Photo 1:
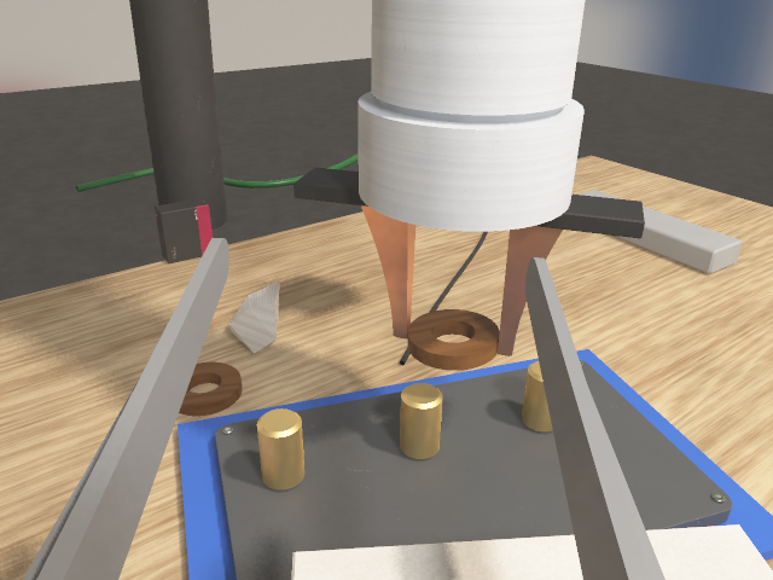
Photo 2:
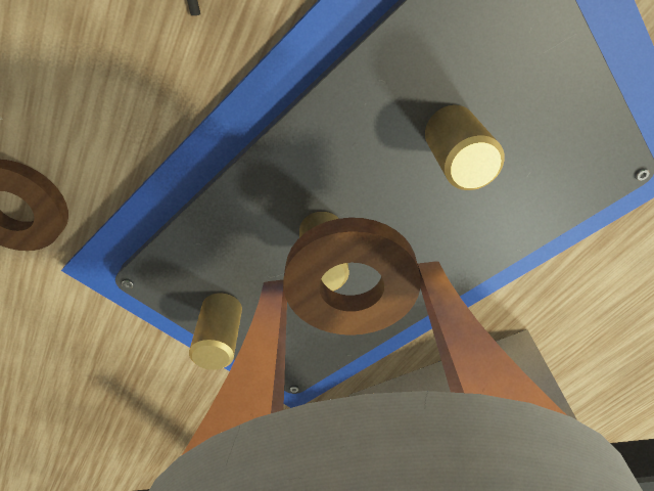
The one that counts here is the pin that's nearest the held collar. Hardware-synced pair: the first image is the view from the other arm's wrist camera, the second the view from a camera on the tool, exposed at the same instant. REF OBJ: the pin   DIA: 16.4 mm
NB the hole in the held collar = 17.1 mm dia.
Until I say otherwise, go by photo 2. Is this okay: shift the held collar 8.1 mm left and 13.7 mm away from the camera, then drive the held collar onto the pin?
Not yet. Tilt the held collar's rear end 3 deg right, pivoting on its leading end. Then make that move, and slide it straight on.

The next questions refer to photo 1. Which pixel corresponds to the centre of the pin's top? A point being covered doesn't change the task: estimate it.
(422, 393)

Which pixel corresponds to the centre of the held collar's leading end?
(453, 345)

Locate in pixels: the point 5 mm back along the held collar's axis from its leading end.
(453, 334)

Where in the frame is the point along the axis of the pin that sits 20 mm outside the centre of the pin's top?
(424, 349)

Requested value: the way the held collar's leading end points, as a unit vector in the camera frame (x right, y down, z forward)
[0.04, 0.89, 0.45]

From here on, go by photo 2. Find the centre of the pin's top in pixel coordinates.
(323, 276)

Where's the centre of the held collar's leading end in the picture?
(350, 272)

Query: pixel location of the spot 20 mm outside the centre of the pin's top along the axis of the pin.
(325, 321)

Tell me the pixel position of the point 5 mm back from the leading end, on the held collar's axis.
(351, 284)

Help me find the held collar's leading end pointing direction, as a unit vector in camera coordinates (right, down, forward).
[0.01, -0.59, 0.80]

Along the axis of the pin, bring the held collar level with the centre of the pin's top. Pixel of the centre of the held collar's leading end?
(346, 239)

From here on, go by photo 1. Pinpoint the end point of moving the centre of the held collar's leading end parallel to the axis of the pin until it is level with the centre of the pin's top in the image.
(450, 378)
